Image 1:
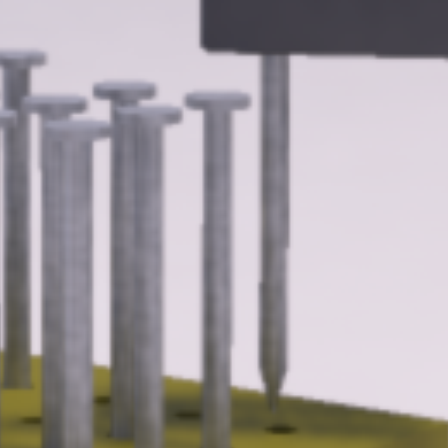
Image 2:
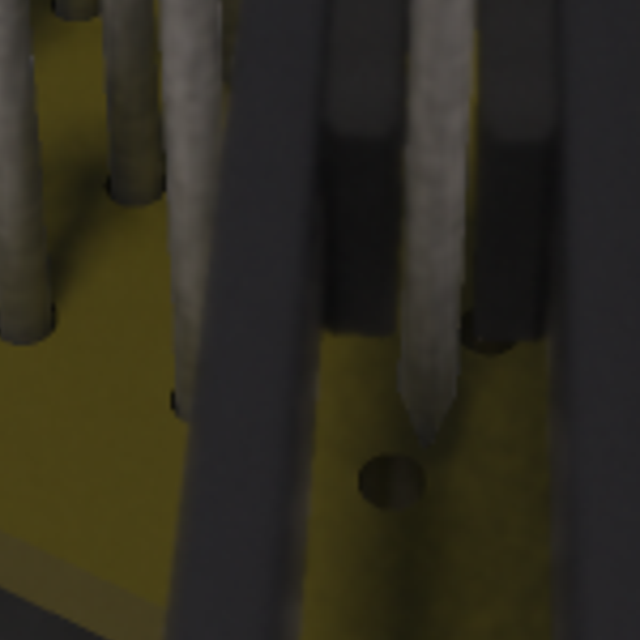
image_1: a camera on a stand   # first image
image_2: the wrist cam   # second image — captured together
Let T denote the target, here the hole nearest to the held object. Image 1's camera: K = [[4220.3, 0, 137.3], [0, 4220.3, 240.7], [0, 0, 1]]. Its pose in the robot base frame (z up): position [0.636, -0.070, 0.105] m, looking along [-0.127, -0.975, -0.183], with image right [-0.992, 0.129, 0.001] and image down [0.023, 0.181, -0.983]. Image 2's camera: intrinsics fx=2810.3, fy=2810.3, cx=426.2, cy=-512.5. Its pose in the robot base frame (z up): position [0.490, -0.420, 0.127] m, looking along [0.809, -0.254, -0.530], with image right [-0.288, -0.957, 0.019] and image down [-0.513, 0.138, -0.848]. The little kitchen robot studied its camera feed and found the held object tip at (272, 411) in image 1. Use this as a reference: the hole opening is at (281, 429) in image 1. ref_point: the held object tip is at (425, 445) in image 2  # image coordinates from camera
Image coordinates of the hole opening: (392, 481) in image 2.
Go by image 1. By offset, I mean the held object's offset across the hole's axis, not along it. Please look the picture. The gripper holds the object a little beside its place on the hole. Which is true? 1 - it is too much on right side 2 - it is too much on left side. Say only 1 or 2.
2

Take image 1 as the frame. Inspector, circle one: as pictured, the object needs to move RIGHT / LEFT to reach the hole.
Right

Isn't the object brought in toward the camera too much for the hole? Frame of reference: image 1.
No

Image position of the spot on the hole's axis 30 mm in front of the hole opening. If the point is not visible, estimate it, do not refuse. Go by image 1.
(283, 108)

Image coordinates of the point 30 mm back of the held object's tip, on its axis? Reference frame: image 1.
(275, 91)

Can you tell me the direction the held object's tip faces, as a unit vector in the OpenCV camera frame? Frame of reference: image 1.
[0.00, 0.98, 0.18]

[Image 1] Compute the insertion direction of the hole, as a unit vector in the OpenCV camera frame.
[0.00, 0.98, 0.18]

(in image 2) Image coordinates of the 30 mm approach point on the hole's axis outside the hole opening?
(401, 3)

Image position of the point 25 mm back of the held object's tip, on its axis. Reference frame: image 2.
(440, 52)

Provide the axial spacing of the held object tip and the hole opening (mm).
1.3 mm

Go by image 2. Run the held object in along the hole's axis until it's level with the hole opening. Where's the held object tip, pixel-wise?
(425, 464)

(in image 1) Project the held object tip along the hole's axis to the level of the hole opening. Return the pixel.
(272, 425)
